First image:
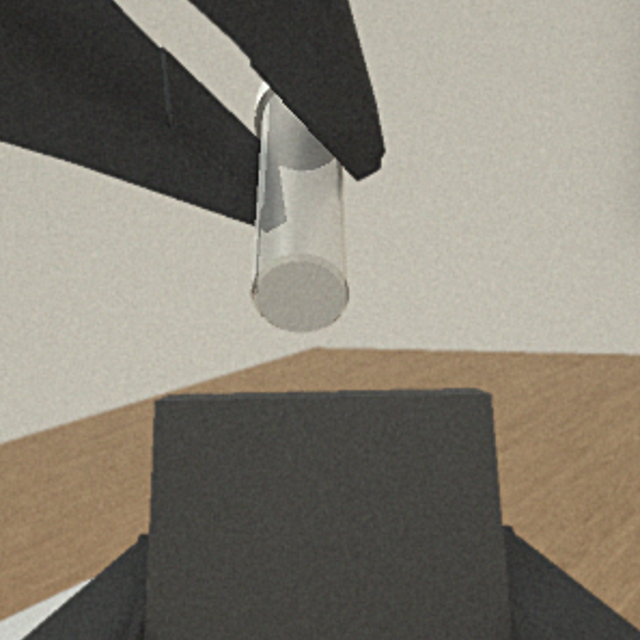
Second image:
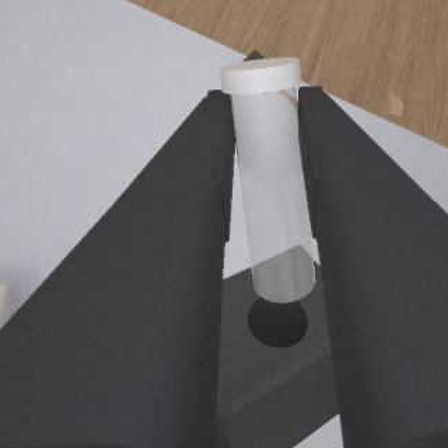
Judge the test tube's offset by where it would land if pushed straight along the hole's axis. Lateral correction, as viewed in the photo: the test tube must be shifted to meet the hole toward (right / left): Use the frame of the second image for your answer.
Left
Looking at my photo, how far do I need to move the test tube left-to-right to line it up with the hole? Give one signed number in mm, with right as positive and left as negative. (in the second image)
-1.0 mm
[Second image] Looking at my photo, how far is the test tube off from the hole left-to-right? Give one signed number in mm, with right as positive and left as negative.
+1.0 mm
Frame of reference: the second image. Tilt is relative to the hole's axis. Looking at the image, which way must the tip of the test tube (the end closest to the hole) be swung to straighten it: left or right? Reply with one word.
left
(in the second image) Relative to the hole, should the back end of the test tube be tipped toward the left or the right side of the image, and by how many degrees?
Toward the right side, 12 degrees
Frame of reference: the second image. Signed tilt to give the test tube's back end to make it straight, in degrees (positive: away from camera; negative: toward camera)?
-15°
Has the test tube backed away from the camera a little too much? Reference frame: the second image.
No
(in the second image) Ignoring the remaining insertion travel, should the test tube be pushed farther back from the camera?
Yes.
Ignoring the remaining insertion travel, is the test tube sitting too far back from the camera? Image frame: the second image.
No.
